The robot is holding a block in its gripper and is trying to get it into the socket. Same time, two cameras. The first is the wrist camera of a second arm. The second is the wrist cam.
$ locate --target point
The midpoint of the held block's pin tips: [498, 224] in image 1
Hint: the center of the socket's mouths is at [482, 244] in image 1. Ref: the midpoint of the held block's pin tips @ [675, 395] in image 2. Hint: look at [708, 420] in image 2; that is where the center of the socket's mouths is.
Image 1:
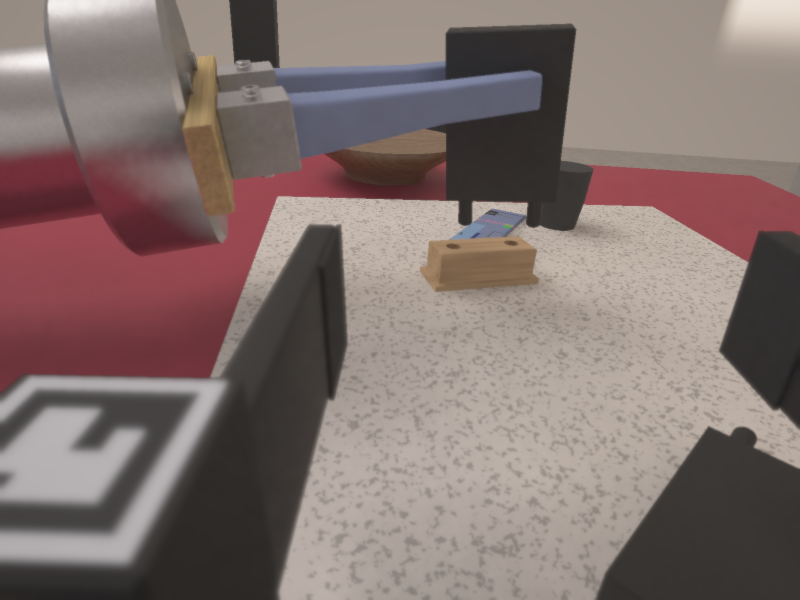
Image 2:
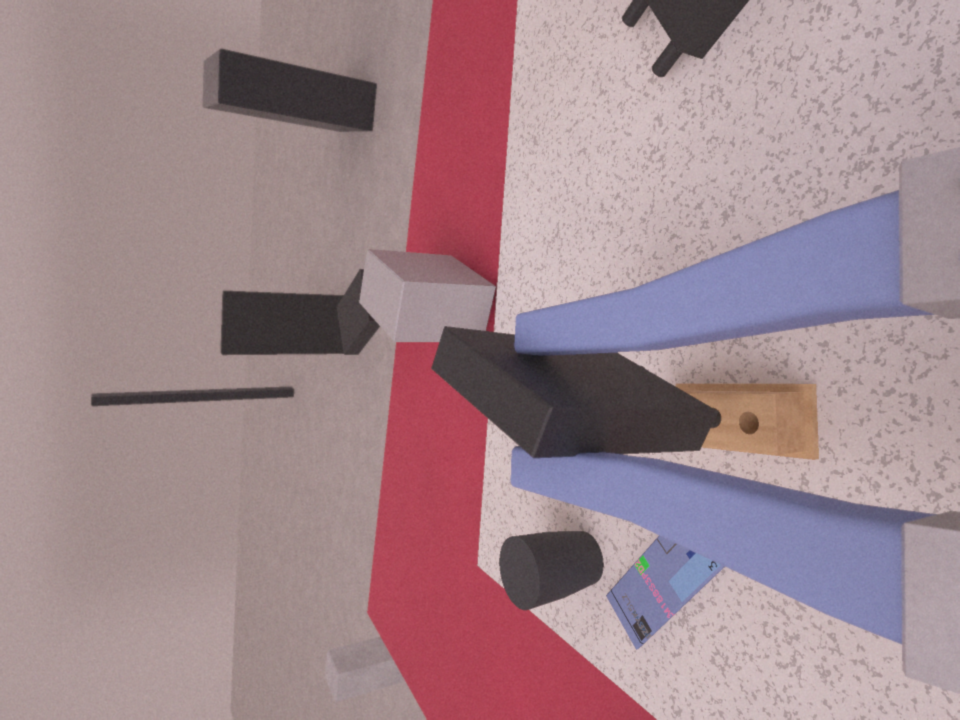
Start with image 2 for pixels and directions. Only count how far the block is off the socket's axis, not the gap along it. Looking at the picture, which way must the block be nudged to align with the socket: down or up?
Down
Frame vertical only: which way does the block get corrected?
Toward the bottom
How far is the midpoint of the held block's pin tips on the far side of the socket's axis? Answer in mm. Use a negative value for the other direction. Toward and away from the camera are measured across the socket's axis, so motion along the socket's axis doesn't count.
0.9
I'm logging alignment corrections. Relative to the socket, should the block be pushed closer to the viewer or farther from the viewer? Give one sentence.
It should be pushed closer to the viewer.
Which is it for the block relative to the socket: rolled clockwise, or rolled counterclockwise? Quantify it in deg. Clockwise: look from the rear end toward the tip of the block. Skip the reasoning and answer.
26 deg clockwise
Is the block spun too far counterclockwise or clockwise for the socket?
Clockwise
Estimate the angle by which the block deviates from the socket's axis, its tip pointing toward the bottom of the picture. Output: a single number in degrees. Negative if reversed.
3
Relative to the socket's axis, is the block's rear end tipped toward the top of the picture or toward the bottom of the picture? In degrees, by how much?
3 deg up
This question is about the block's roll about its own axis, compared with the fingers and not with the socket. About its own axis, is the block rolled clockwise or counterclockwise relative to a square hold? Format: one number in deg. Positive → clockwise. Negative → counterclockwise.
26
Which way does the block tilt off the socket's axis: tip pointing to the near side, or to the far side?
far side
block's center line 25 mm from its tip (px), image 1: [502, 155]
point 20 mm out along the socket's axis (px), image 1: [489, 192]
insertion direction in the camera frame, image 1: [-0.06, 0.89, 0.46]
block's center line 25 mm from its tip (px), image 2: [611, 392]
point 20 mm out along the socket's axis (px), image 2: [653, 425]
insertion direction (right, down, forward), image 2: [0.86, -0.01, 0.51]
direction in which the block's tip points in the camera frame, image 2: [0.78, 0.06, 0.62]
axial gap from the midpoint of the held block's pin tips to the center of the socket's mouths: 10.4 mm
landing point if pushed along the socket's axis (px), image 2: [702, 393]
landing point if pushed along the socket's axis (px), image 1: [494, 251]
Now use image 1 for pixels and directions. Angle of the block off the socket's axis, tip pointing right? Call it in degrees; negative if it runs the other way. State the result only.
5
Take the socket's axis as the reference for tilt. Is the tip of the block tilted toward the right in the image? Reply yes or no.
yes
